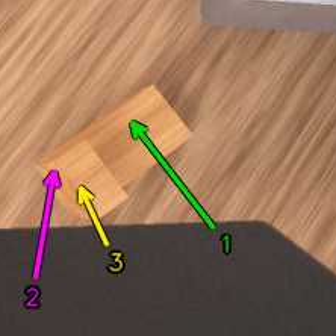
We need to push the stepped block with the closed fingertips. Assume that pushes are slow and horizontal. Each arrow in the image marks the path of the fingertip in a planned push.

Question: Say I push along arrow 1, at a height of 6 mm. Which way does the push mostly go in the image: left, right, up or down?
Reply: up

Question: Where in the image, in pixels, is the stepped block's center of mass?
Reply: (105, 157)

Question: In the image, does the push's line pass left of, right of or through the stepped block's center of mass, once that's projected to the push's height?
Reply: Right of it

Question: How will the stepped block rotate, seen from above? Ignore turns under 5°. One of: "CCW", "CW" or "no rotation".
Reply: CCW
